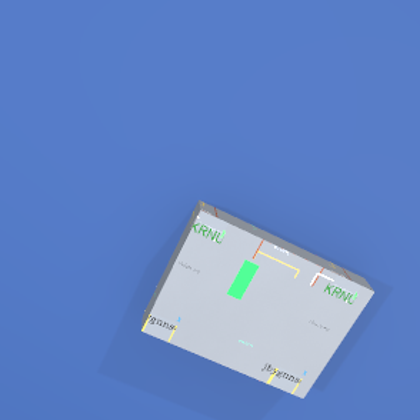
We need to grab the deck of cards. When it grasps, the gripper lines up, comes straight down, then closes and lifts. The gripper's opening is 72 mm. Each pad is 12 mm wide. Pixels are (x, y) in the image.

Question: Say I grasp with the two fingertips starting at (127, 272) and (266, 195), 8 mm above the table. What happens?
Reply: It slips out as the fingers close.
